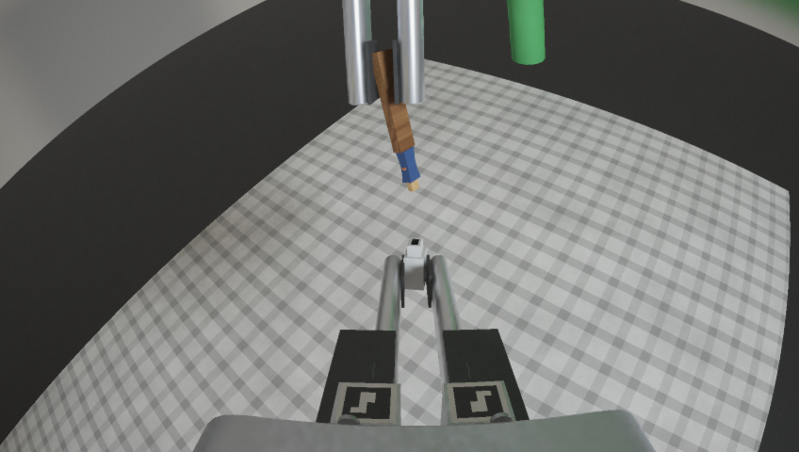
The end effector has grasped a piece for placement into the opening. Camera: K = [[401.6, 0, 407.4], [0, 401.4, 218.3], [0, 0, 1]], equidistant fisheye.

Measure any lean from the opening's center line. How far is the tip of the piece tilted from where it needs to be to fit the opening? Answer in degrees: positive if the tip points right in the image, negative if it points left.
+11°
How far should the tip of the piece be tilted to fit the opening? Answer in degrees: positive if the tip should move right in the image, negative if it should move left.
-11°
